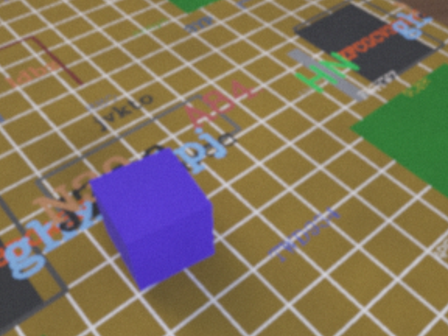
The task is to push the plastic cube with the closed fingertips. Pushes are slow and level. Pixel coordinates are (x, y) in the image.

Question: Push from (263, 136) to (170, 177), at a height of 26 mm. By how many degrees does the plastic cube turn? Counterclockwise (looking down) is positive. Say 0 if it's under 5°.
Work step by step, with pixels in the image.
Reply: In the image, it goes mostly left.
The center of mass is at (155, 219). Projected to the push's height, it's at (151, 202).
The push's line passes above the center of mass.
Pushing left, above the center of mass, turns it counterclockwise.
Answer: 14
